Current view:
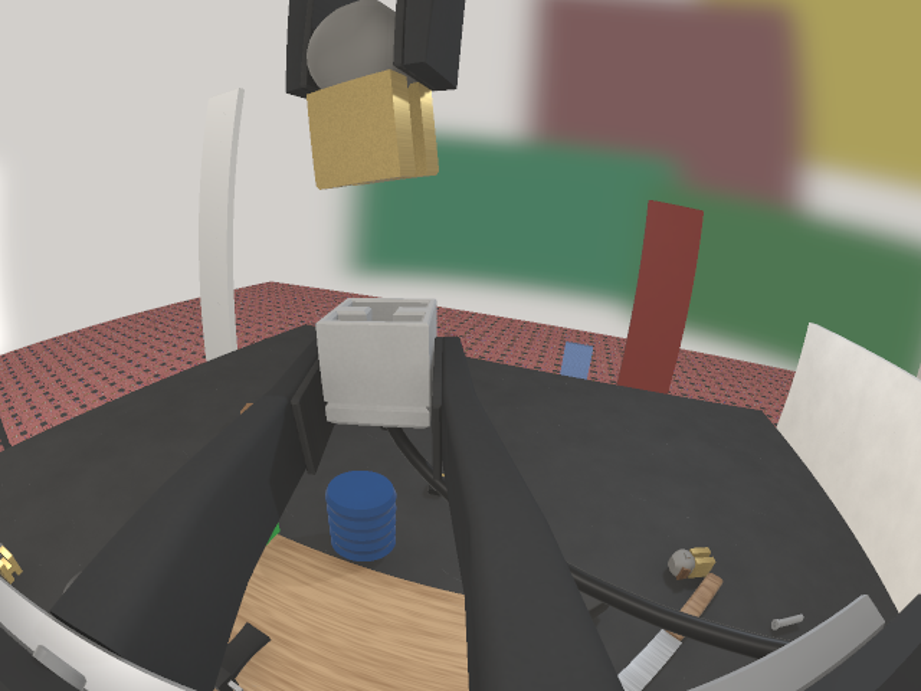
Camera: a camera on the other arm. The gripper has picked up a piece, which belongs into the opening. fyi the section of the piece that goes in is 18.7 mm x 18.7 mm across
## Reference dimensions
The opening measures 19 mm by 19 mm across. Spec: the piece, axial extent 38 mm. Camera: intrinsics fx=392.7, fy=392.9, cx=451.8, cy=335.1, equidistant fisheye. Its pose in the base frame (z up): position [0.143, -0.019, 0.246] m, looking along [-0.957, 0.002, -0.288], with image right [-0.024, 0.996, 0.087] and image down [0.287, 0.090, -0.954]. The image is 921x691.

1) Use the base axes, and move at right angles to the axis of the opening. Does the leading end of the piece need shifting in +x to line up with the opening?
No
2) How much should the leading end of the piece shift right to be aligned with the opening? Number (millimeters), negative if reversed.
-0.1
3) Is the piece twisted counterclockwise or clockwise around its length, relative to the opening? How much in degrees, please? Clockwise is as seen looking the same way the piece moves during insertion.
18 degrees clockwise
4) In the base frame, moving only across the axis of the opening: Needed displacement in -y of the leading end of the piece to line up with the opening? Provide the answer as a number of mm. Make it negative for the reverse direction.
0.7
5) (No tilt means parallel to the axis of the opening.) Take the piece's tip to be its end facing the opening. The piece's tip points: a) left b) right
b
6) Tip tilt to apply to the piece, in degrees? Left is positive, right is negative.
+7°
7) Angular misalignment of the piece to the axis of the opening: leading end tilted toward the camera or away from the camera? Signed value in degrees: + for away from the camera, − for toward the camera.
3
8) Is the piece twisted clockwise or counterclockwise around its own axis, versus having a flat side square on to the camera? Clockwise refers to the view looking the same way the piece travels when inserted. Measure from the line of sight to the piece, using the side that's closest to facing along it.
Clockwise
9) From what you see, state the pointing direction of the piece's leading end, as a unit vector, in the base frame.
[-0.10, 0.17, -0.98]
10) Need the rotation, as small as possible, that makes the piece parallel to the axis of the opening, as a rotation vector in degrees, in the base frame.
[-6, -4, 0]
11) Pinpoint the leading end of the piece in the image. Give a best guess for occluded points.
[380, 181]
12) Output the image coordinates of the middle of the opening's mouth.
[381, 308]
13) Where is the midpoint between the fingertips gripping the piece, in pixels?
[370, 87]
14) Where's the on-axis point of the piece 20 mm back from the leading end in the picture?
[371, 88]
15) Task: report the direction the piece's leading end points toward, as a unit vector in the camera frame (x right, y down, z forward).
[0.09, 0.92, 0.37]
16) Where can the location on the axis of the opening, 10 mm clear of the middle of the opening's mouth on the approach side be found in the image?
[380, 264]
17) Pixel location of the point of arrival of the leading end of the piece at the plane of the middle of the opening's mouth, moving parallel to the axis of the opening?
[382, 312]
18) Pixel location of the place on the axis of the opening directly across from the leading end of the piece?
[380, 182]
